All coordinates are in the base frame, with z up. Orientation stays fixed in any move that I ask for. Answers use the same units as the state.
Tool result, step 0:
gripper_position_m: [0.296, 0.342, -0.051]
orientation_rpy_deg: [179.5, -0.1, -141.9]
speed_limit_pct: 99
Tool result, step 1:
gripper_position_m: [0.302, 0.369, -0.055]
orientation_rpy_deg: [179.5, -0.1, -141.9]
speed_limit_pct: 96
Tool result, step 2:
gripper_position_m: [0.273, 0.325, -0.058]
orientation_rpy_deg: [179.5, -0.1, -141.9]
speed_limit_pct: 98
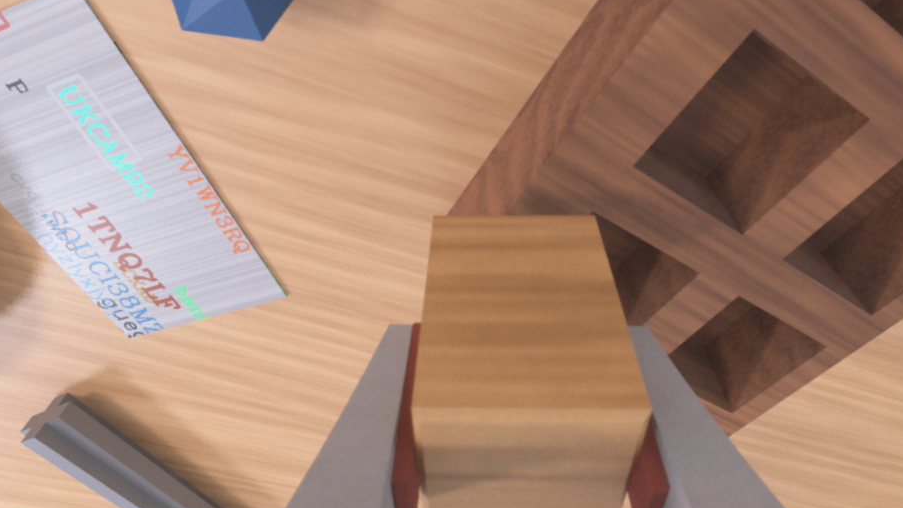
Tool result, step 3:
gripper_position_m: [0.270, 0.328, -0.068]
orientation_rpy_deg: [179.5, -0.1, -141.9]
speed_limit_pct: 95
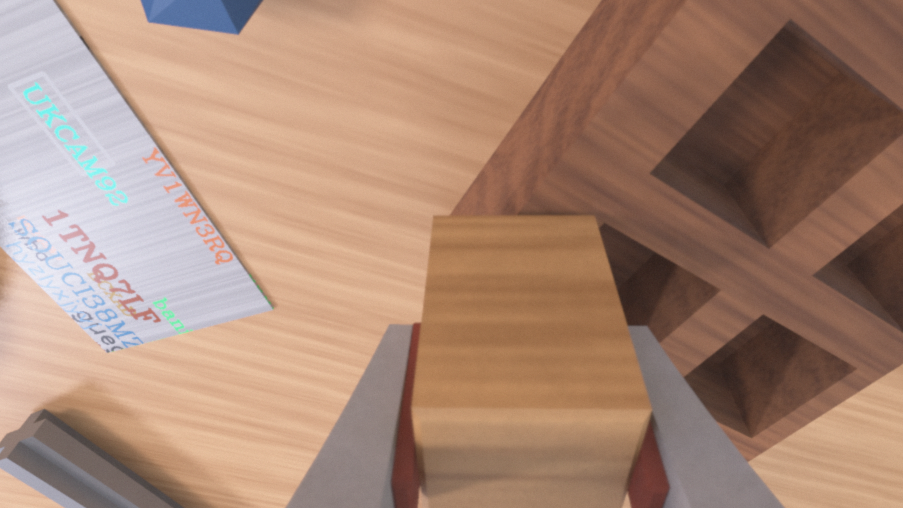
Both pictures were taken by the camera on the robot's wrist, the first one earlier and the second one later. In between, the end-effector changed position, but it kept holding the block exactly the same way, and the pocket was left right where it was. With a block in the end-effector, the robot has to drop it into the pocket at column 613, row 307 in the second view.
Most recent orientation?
[179.5, -0.1, -141.9]

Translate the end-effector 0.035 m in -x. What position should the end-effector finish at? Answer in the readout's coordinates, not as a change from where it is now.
[0.235, 0.328, -0.068]

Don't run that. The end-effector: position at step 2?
[0.273, 0.325, -0.058]
